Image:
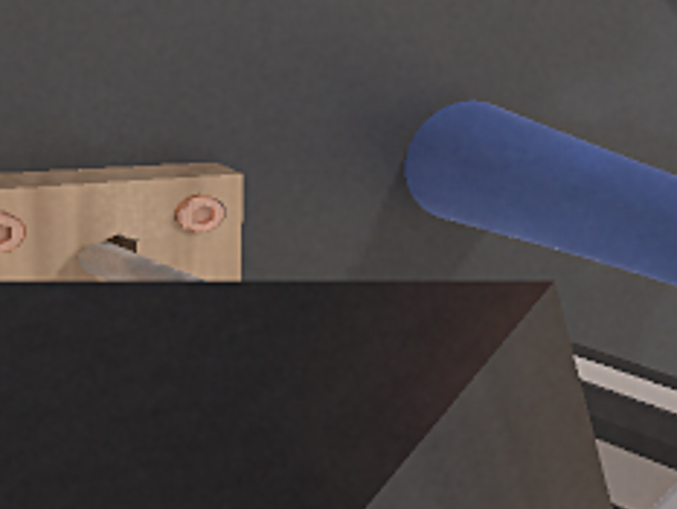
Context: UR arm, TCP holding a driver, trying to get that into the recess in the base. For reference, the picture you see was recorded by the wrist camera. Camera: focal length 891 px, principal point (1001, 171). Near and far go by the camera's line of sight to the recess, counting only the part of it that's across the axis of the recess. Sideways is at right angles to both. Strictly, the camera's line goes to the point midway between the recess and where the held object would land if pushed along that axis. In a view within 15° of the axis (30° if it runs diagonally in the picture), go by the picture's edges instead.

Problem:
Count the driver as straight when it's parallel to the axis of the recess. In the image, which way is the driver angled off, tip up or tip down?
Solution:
Tip down
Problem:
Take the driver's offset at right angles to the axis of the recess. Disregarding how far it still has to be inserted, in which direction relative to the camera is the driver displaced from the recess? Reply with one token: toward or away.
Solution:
toward
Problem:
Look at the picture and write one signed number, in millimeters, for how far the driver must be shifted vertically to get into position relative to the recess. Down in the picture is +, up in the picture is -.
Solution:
-1.6 mm
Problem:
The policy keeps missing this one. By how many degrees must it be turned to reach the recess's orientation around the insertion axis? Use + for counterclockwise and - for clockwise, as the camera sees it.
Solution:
-19°
